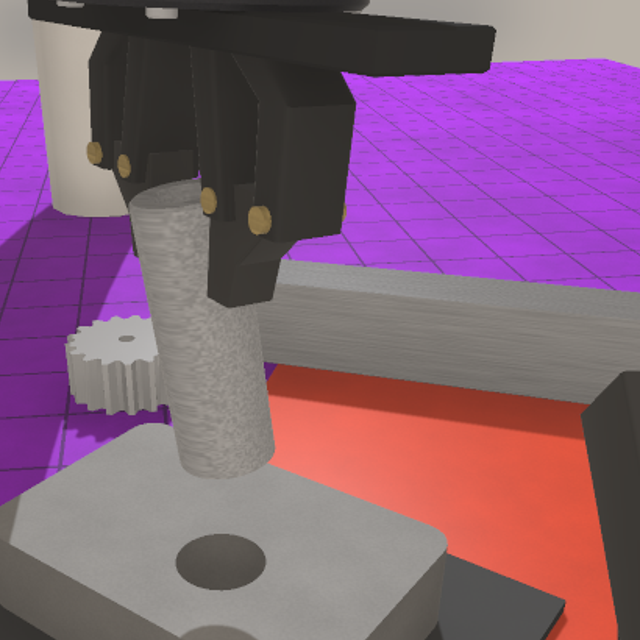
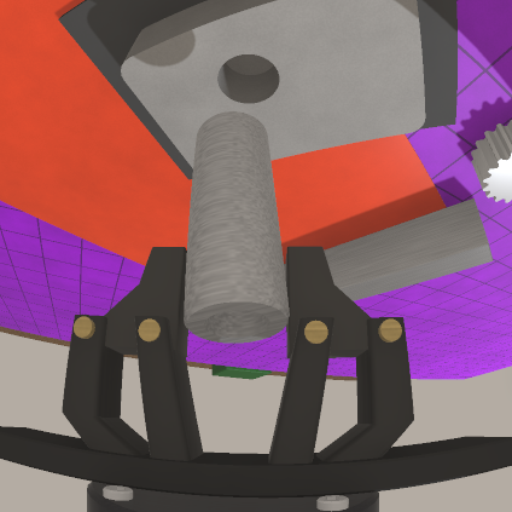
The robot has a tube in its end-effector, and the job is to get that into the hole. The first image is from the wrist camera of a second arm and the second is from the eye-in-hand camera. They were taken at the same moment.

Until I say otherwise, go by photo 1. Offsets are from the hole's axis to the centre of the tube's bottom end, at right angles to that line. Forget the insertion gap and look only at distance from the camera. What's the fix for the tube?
Move it away from the camera.

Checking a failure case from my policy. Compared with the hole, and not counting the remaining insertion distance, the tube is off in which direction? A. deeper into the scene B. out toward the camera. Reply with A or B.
B

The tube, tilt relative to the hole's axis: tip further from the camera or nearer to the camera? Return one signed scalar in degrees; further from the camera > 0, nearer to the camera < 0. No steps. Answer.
-0.5
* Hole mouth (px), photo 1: [220, 560]
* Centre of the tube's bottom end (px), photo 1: [227, 453]
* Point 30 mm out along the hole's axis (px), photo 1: [218, 458]
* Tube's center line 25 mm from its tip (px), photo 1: [210, 353]
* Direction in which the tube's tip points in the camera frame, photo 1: [0.15, 0.86, 0.48]
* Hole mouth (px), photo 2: [248, 80]
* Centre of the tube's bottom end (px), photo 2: [232, 141]
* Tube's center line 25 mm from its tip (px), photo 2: [233, 200]
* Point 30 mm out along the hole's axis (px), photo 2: [244, 133]
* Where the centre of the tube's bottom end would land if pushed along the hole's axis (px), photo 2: [238, 80]
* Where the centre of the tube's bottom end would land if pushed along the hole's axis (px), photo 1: [229, 568]
